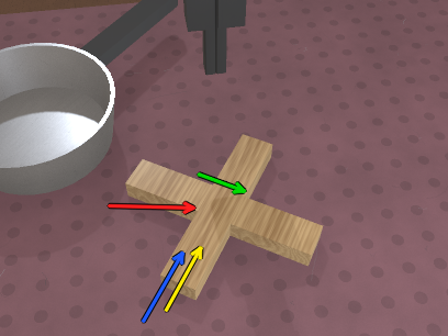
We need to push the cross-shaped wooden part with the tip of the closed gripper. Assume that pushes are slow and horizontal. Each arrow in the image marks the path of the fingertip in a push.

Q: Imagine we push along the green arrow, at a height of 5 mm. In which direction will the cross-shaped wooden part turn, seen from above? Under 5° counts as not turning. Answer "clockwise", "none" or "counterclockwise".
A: clockwise

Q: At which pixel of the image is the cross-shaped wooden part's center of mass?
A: (221, 210)
